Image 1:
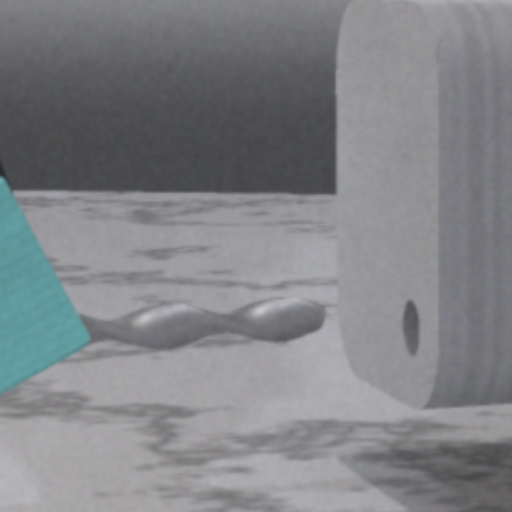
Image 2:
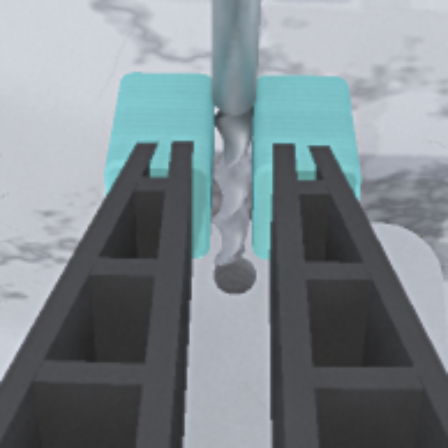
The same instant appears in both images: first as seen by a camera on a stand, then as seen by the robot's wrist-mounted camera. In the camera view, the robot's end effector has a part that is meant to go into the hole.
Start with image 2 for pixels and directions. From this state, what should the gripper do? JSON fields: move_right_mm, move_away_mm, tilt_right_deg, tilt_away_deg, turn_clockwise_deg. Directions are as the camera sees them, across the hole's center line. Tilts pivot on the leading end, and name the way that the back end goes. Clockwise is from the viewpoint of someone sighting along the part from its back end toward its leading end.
{"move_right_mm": 0.8, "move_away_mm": 1.7, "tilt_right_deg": 0, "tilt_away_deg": 0, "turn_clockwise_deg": 0}
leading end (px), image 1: [320, 317]
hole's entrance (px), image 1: [411, 328]
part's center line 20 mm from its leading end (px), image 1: [124, 329]
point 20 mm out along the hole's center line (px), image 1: [222, 338]
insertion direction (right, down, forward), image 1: [0.92, -0.02, 0.38]
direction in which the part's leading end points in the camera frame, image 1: [0.93, -0.03, 0.38]
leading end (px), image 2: [229, 255]
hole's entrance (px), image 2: [234, 275]
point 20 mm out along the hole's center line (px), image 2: [236, 207]
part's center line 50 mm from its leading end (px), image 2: [235, 23]
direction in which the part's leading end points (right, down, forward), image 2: [-0.02, 0.53, 0.85]
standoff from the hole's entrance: 9.9 mm
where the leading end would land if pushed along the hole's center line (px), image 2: [229, 286]
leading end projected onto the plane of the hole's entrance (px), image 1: [413, 312]
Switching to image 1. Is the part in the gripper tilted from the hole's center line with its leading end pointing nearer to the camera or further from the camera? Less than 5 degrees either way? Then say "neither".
neither
